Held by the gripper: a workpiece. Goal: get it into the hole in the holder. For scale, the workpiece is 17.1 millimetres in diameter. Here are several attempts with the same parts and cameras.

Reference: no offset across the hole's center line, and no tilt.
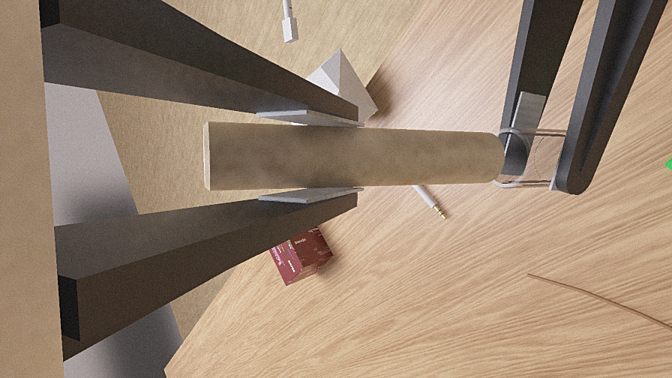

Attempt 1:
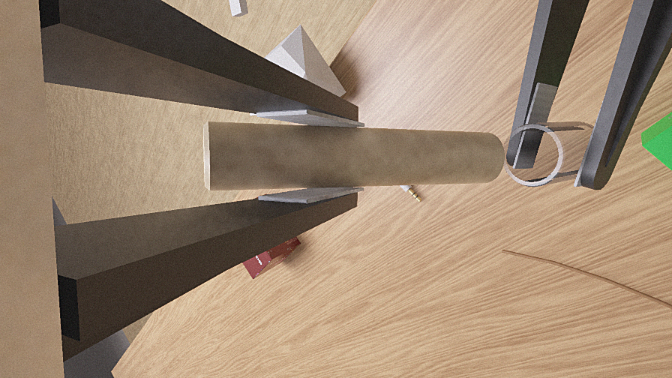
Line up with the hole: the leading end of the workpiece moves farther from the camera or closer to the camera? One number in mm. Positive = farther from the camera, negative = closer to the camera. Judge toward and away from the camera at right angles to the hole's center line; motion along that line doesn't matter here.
-8.7
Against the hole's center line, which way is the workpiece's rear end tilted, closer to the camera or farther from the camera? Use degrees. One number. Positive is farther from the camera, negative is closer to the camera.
+9
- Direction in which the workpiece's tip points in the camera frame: [0.93, -0.03, 0.36]
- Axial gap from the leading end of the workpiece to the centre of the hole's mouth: 10.6 mm

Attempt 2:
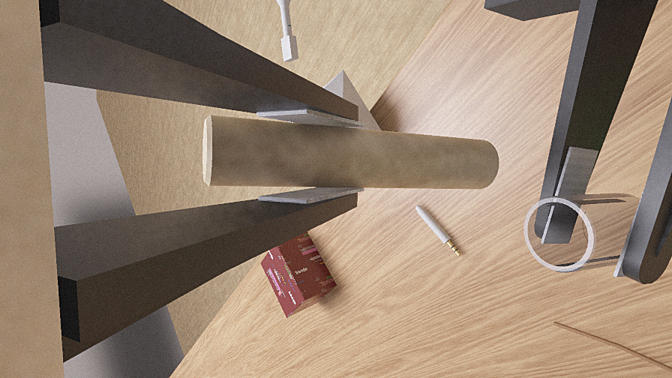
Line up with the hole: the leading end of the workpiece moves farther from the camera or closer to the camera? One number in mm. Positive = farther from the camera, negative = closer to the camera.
-24.8
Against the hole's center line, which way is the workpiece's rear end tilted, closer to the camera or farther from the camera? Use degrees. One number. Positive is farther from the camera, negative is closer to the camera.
-3
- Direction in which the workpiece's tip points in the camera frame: [0.91, 0.01, 0.41]
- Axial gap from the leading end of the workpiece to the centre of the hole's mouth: 1.1 mm

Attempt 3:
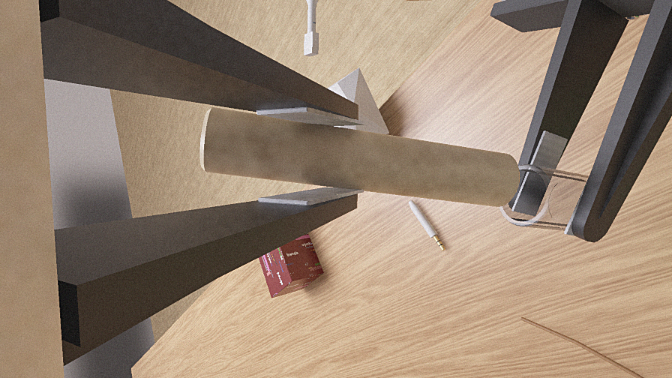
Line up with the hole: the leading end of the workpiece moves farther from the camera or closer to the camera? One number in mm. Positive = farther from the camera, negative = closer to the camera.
+2.9
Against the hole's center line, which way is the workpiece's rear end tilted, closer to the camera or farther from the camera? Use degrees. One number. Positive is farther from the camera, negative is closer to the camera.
+9
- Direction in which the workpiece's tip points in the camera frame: [0.97, 0.12, 0.21]
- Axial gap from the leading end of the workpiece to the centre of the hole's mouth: 12.9 mm

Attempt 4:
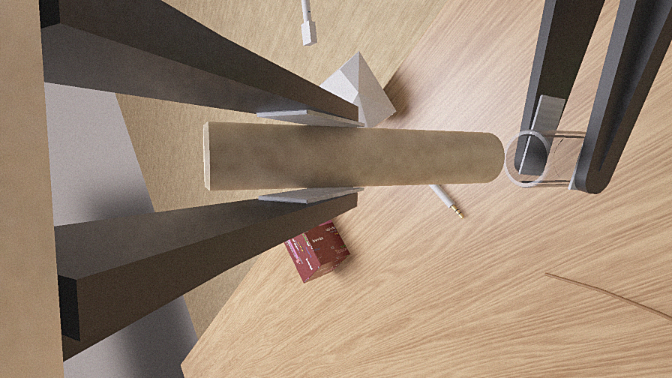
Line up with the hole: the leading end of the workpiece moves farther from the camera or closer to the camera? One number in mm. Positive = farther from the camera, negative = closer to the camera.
+2.5
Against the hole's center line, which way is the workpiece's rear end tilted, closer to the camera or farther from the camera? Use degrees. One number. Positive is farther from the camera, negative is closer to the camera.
-2
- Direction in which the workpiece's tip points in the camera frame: [0.93, -0.03, 0.36]
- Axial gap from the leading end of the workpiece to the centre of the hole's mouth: 19.6 mm

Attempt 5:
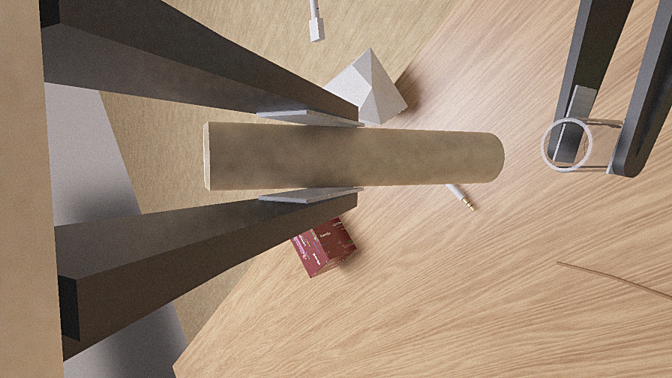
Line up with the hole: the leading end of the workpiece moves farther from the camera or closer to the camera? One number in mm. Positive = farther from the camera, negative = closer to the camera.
+2.1
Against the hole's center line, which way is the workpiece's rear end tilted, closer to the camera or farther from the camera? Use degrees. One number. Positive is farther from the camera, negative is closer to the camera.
0
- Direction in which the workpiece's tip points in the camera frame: [0.93, -0.03, 0.36]
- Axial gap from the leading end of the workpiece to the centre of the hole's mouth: 40.1 mm
